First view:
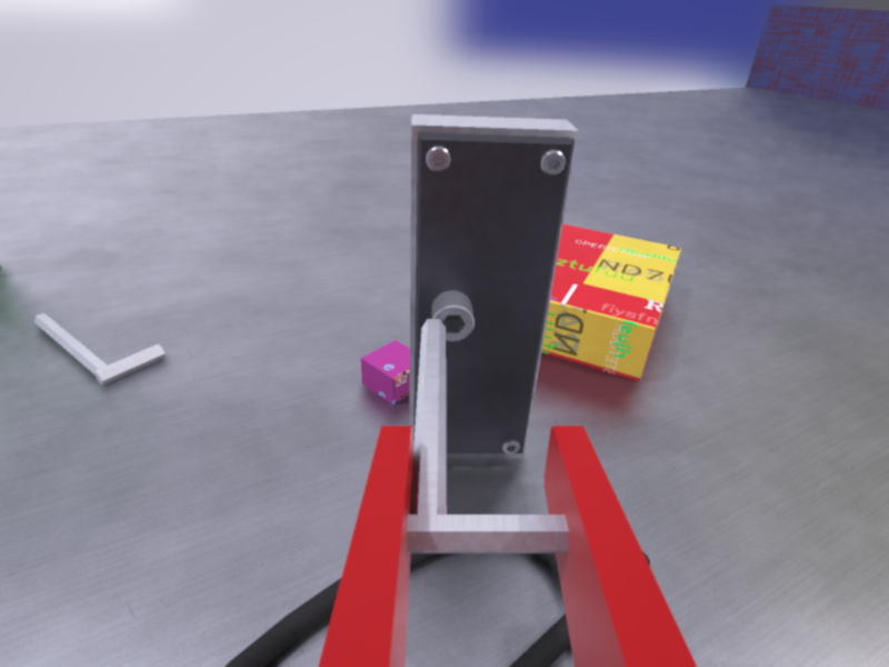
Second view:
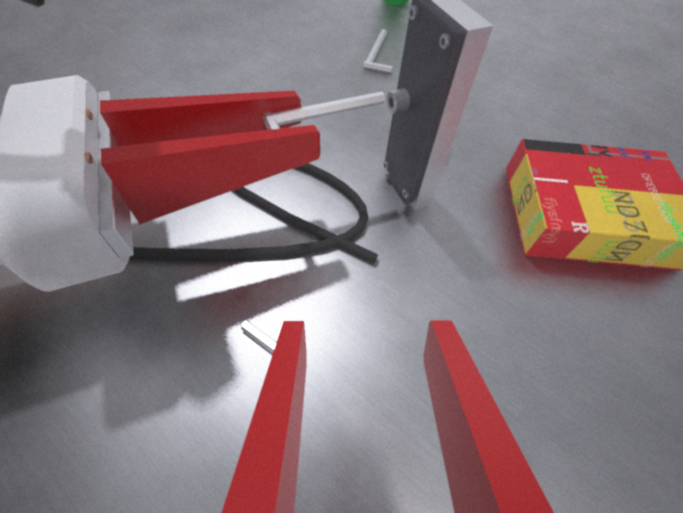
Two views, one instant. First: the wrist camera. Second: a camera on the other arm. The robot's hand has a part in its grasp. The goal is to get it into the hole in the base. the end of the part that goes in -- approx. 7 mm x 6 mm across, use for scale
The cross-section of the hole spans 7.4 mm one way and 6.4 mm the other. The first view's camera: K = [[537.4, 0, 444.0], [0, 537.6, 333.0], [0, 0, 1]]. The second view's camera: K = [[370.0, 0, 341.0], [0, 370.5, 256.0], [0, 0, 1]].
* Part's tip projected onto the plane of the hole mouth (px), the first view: [433, 323]
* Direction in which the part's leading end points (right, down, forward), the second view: [0.93, -0.28, 0.23]
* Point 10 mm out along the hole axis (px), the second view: [376, 106]
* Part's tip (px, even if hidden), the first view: [433, 327]
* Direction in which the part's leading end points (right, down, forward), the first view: [0.00, -0.54, 0.84]
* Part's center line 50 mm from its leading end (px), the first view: [429, 450]
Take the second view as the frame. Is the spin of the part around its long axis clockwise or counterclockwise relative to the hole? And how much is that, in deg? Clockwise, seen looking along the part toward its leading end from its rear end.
Counterclockwise, 2 deg
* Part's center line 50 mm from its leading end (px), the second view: [304, 113]
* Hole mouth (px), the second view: [390, 102]
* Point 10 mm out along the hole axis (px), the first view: [455, 343]
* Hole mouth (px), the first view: [453, 324]
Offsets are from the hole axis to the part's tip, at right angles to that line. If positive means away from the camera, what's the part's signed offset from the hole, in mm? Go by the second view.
+4 mm
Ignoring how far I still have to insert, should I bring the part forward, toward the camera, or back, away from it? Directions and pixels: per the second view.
I should bring it forward.
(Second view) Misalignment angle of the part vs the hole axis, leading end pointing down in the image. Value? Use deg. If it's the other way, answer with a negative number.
1
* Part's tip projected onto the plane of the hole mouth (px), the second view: [386, 96]
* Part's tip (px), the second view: [383, 97]
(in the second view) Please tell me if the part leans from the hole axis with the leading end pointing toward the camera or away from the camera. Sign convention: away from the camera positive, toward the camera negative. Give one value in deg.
-2
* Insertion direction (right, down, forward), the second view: [0.92, -0.31, 0.24]
